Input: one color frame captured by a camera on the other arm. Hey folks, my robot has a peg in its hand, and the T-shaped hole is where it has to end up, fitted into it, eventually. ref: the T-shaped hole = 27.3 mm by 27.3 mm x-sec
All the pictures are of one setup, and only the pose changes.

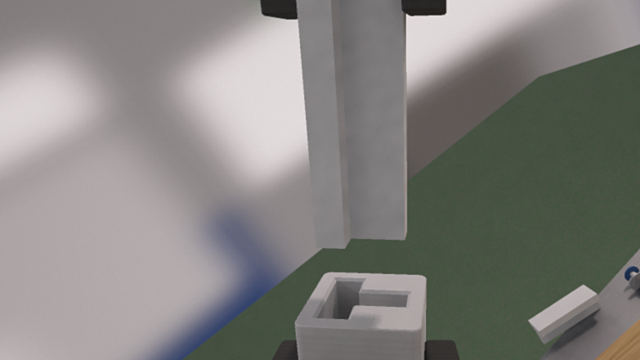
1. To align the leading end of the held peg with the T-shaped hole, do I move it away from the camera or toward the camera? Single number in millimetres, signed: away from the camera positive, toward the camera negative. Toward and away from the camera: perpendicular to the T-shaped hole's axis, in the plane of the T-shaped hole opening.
-3.3
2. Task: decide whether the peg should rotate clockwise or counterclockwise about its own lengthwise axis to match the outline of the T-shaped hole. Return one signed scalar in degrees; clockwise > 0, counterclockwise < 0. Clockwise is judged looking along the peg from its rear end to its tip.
-1
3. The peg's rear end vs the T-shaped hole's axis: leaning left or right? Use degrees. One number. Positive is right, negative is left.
0
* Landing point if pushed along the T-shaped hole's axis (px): (368, 292)

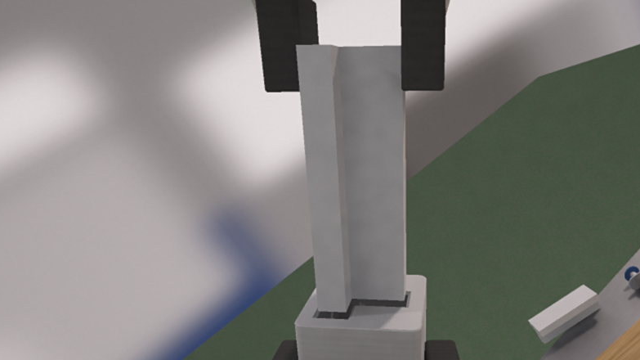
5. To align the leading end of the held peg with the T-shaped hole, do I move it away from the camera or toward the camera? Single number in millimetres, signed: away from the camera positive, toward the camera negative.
0.0
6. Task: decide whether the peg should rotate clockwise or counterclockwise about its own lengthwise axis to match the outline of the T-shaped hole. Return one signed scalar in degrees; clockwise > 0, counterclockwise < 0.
0
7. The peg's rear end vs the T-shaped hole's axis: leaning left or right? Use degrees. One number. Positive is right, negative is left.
0
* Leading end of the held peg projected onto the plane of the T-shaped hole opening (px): (366, 297)

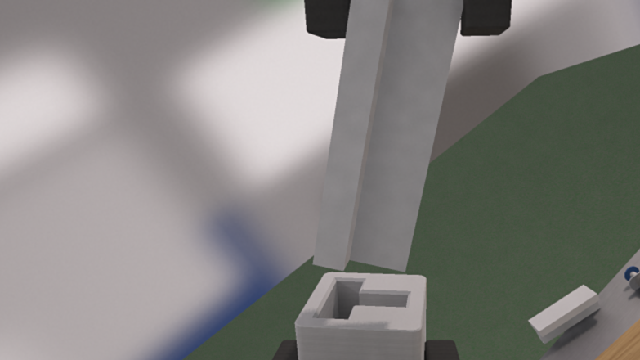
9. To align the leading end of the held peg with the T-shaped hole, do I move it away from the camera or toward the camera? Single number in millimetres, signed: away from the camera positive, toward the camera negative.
6.4
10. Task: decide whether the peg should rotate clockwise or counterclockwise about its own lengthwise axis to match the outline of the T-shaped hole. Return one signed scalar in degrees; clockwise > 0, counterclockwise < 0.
0
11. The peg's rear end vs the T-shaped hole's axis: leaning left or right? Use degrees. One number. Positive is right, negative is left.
12
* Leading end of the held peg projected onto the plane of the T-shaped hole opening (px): (366, 306)

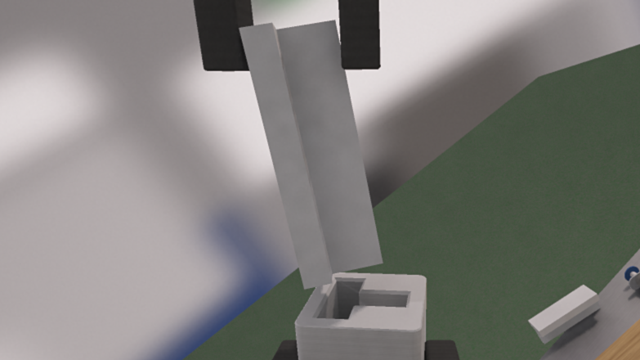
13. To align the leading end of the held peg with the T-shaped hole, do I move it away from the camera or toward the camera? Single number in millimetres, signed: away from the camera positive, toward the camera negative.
-6.8
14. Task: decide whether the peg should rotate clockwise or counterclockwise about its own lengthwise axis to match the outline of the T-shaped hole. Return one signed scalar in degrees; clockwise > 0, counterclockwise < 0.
14
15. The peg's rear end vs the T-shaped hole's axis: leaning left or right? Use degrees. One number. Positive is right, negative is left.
-9
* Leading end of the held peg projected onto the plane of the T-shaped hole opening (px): (345, 289)

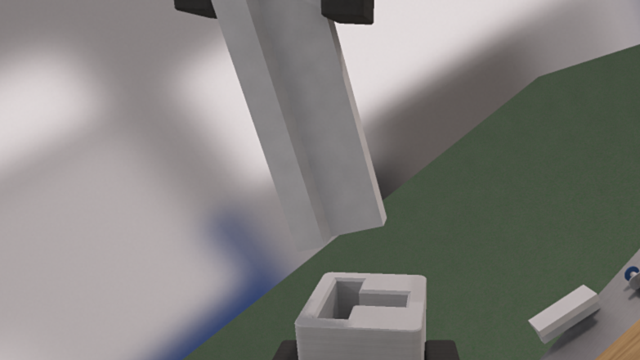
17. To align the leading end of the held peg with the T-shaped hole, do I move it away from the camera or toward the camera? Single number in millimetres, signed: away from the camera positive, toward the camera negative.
-4.4
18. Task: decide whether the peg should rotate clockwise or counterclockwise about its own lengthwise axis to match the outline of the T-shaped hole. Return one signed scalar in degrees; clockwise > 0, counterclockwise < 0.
0
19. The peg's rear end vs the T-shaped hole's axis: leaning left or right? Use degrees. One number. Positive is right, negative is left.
-13
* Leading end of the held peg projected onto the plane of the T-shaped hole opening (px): (350, 292)

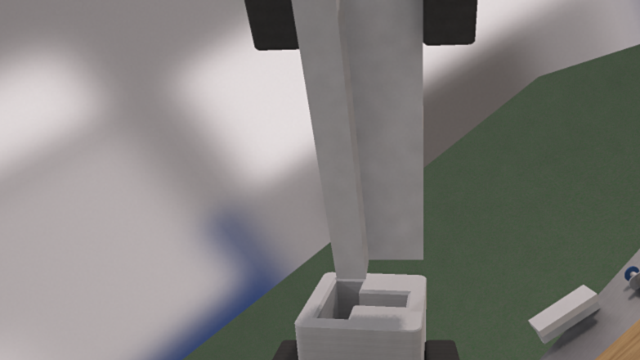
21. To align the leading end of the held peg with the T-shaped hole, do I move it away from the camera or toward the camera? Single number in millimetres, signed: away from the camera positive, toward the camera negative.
0.8
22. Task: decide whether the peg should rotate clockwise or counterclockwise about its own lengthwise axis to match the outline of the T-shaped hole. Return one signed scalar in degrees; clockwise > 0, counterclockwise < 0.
3
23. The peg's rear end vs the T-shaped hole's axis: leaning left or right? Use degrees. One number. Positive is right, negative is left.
-3
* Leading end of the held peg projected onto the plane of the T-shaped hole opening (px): (384, 297)

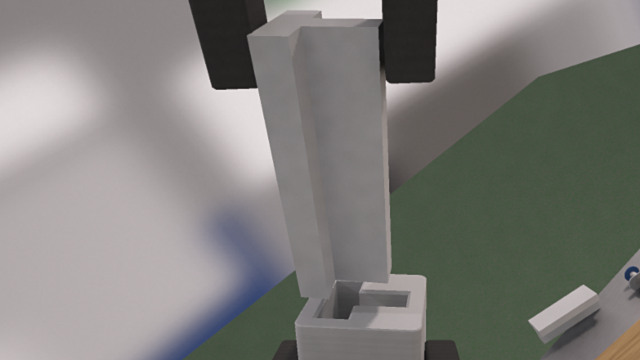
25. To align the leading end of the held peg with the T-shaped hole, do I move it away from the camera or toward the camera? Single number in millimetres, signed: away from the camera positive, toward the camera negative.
-1.2
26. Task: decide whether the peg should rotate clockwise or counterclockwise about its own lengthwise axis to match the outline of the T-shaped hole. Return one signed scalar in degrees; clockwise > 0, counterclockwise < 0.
-2
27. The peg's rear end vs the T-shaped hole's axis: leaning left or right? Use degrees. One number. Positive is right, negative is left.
-2
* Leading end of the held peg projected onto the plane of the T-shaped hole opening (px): (352, 296)
